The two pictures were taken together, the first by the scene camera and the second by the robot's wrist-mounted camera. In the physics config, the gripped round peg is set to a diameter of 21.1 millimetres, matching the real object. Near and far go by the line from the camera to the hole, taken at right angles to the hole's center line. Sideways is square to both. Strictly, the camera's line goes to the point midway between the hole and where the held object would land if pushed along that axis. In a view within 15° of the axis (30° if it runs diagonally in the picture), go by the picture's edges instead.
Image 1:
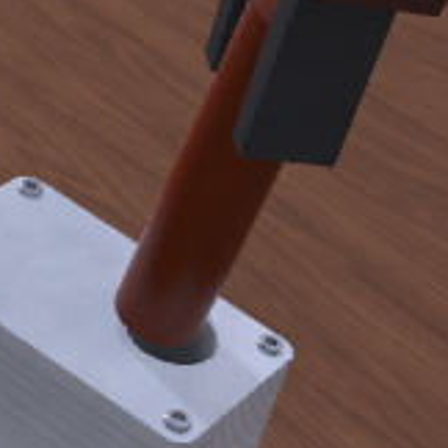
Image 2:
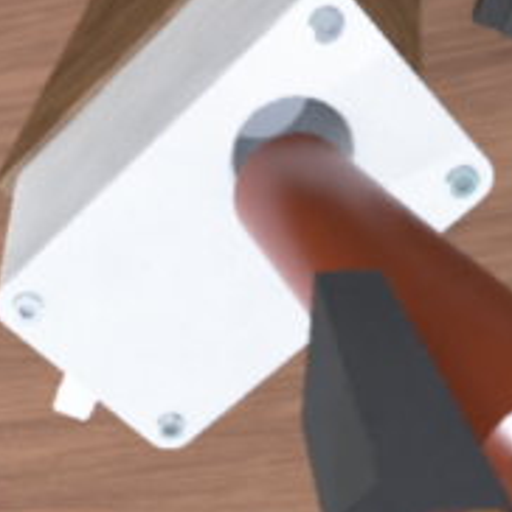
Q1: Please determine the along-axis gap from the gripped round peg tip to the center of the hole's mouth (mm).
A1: 3 mm

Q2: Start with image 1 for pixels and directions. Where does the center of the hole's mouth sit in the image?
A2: (172, 330)

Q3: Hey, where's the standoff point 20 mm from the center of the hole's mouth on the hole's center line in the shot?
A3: (196, 262)

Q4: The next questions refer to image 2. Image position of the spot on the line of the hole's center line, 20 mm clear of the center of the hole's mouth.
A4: (315, 199)

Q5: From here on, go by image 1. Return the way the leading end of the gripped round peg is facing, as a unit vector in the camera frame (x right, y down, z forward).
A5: [-0.38, 0.76, 0.54]

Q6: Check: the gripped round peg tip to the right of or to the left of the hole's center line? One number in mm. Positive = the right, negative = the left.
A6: -5

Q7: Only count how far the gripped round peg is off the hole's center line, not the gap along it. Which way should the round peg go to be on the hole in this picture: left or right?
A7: right

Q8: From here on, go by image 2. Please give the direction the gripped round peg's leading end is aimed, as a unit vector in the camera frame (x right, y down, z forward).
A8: [-0.20, -0.47, 0.86]

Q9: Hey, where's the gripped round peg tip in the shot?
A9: (288, 189)

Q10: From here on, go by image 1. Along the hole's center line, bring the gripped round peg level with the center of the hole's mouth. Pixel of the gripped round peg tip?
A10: (152, 326)

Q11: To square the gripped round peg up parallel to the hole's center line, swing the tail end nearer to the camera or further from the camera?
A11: further

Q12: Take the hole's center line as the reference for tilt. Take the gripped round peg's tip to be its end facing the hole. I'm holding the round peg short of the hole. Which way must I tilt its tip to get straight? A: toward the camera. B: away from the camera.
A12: A

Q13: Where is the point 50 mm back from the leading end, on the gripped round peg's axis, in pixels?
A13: (230, 160)

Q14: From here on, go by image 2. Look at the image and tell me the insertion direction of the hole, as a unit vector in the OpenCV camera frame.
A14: [-0.07, -0.52, 0.85]

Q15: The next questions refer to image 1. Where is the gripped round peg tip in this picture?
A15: (155, 316)

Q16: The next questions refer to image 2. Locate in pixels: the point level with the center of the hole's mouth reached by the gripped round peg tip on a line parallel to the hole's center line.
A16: (286, 183)

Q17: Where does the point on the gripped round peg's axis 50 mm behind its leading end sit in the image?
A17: (398, 304)

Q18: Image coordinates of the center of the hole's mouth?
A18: (293, 158)

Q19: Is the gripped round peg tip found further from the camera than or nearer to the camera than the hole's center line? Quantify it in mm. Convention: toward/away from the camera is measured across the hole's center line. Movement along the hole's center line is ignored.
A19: further, 4 mm

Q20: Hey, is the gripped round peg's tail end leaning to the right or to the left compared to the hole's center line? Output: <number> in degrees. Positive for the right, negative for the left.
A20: 8
